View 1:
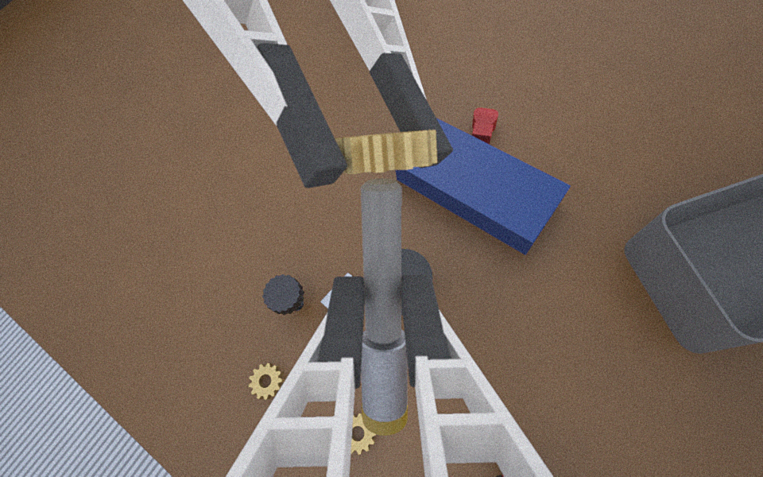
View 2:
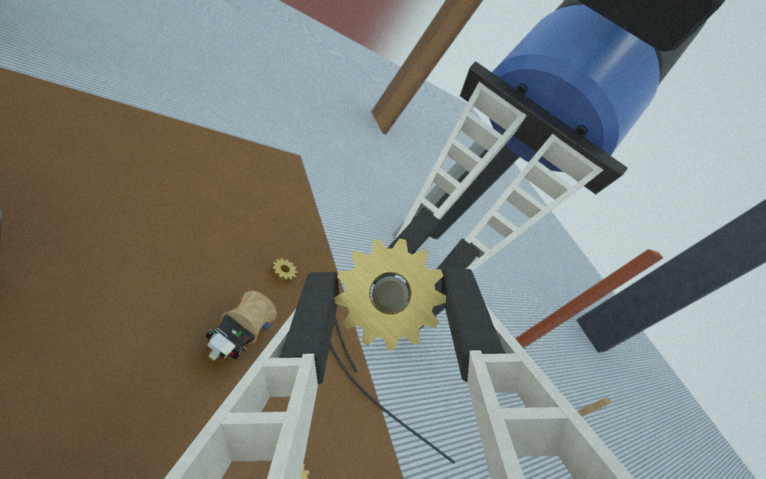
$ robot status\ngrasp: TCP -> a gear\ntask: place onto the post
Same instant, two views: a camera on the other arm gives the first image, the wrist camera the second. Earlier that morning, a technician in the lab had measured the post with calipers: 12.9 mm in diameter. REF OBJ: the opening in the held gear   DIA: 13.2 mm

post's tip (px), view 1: (380, 181)
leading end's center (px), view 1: (380, 166)
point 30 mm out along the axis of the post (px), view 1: (379, 77)
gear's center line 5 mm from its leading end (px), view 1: (378, 150)
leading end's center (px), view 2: (390, 293)
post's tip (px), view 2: (390, 294)
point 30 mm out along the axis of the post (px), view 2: (390, 282)
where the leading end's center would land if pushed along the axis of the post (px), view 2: (390, 294)
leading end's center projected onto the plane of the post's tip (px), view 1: (380, 181)
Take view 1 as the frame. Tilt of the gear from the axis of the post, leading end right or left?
right
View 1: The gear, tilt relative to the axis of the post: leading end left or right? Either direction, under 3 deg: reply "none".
right
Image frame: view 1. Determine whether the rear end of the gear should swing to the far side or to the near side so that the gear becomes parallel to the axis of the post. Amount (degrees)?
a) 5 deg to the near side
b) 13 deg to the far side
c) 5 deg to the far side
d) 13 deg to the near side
a
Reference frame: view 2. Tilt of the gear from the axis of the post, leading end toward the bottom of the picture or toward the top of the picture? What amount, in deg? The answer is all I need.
up, 6 deg
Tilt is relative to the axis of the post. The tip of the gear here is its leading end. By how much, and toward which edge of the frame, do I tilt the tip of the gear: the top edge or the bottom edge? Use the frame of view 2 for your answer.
6° toward the bottom edge
